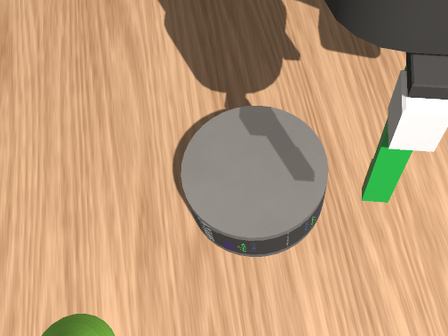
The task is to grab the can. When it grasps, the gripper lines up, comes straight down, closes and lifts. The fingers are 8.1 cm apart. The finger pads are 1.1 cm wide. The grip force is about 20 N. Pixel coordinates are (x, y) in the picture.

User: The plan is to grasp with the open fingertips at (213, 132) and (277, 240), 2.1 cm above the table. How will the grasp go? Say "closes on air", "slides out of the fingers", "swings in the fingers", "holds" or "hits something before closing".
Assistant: hits something before closing
